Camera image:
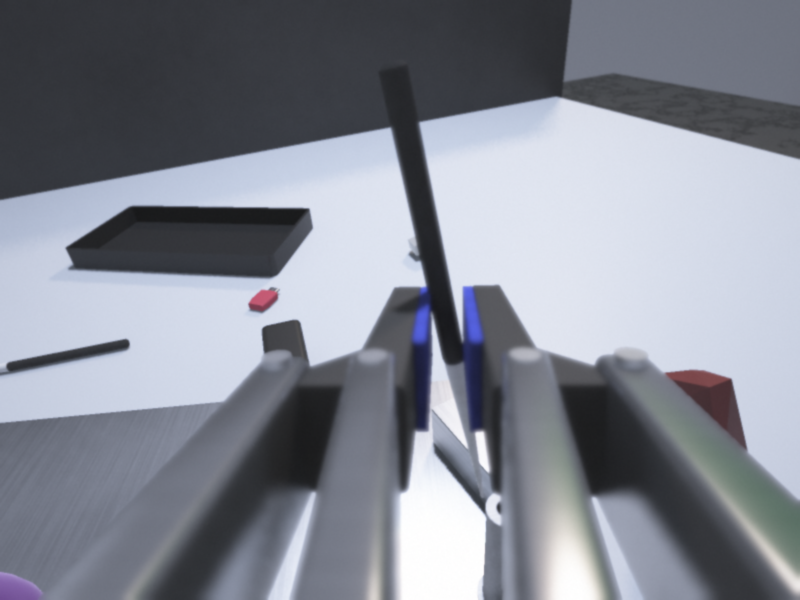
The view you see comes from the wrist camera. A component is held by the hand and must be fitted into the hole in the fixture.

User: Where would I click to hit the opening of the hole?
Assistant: (505, 508)

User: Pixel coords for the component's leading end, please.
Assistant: (482, 496)

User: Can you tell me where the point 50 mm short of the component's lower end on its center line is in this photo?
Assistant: (453, 358)

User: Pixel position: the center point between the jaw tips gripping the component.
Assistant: (447, 321)

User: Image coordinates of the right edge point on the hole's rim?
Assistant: (515, 509)

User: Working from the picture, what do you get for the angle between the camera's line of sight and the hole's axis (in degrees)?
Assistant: 34°

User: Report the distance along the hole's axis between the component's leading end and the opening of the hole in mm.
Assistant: 8.2 mm

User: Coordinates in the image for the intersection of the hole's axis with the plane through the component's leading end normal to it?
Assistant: (507, 492)

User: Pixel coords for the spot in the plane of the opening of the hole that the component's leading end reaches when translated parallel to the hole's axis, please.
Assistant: (482, 512)

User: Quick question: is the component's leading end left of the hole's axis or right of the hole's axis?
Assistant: Left

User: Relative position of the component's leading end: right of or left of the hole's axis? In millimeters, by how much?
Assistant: Left, 7.0 mm

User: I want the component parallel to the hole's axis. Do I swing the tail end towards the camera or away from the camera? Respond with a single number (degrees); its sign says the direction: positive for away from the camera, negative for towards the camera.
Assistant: -6

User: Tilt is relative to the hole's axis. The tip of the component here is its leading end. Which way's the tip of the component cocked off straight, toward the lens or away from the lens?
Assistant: Toward

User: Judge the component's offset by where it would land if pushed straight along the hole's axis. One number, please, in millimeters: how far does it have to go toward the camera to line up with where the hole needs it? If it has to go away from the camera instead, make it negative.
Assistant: -2.6 mm

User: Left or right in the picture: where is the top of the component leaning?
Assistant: Left
